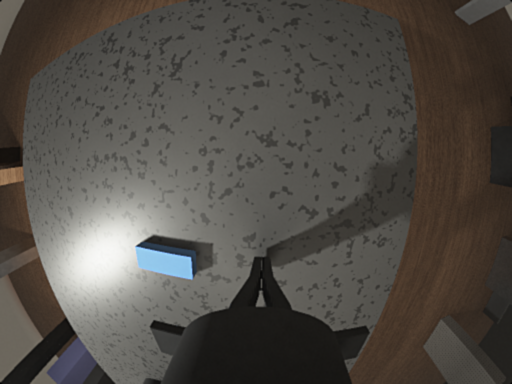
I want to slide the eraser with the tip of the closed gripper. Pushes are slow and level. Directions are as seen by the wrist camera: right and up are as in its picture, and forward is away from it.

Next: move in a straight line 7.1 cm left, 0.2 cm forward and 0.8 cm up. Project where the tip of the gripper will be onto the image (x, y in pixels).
(178, 253)

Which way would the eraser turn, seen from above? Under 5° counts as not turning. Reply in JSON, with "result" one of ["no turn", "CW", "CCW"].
{"result": "CCW"}
